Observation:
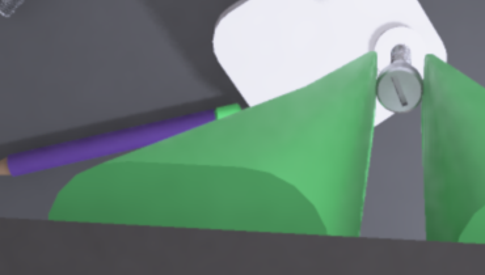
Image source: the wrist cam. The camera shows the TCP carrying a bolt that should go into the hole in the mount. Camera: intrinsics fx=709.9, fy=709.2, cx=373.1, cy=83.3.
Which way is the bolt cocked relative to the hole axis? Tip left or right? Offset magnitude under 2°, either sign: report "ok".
right
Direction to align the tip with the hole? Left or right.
right
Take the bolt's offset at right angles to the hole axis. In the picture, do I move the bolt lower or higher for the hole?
Move it lower in the picture.
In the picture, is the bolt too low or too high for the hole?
It's too high in the picture.
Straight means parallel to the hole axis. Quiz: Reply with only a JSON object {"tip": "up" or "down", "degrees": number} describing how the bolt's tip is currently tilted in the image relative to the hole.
{"tip": "up", "degrees": 6}
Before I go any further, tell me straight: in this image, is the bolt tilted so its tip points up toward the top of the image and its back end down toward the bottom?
Yes
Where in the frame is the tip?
(401, 53)
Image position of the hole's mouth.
(400, 53)
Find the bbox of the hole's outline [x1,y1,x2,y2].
[390, 43, 410, 63]
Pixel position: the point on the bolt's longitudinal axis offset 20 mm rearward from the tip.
(400, 68)
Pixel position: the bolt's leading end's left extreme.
(391, 52)
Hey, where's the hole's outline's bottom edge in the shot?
(400, 63)
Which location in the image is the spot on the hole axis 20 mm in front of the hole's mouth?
(416, 61)
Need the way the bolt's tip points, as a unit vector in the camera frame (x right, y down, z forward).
[0.05, -0.25, 0.97]
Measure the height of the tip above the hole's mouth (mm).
23.7
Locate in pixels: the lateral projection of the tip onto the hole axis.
(420, 62)
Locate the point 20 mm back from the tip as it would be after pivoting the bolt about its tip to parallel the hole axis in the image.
(419, 61)
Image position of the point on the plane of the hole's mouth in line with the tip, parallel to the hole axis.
(383, 45)
